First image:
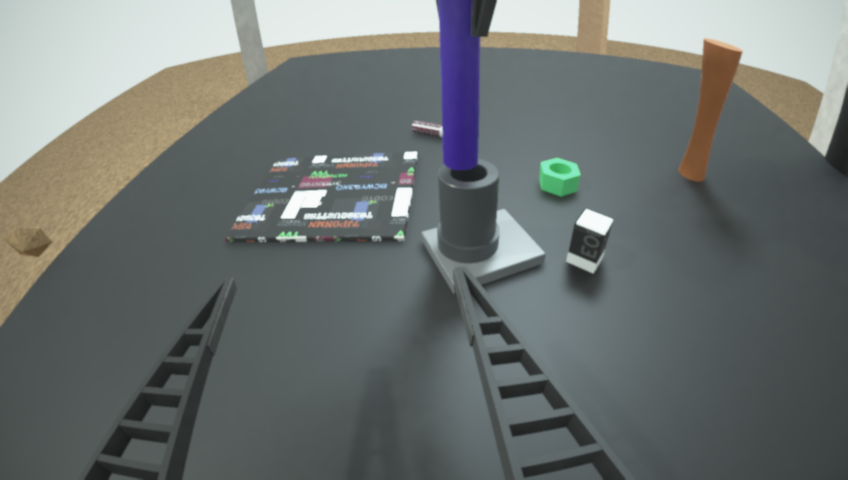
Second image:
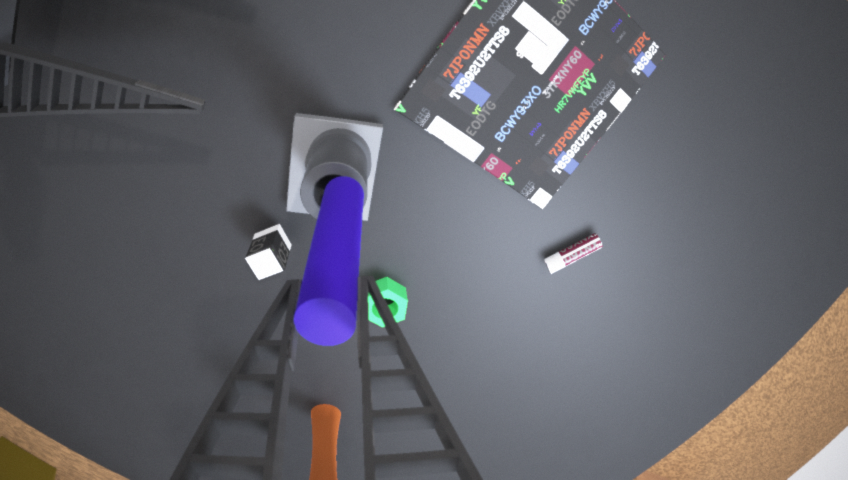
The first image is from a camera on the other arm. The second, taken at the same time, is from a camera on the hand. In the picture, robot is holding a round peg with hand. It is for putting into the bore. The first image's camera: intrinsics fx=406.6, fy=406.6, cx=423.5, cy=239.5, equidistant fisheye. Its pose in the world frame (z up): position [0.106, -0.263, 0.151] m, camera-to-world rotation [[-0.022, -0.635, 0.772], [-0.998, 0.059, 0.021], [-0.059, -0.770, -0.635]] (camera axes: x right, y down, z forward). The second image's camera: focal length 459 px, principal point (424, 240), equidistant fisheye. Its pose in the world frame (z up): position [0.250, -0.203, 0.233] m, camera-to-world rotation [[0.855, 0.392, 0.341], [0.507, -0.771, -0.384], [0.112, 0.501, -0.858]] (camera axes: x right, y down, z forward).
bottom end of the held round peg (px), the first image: (460, 161)
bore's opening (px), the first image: (468, 172)
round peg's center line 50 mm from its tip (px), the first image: (460, 61)
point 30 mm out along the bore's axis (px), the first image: (468, 114)
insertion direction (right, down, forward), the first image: [0.06, 0.77, 0.64]
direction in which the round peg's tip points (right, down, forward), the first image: [0.05, 0.76, 0.65]
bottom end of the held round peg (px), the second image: (344, 194)
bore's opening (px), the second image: (333, 194)
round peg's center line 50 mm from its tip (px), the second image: (334, 258)
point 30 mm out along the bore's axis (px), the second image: (328, 227)
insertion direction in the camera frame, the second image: [-0.11, -0.50, 0.86]
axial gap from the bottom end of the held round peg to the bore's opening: 4.2 mm
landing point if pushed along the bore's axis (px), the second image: (344, 190)
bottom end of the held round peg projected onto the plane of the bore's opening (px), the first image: (460, 168)
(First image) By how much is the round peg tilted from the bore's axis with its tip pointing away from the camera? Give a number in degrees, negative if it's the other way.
1
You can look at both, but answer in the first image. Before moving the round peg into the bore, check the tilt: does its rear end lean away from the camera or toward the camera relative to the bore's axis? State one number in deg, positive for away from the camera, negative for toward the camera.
-1
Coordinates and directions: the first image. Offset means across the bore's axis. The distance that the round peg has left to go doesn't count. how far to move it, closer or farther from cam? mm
closer, 3.2 mm
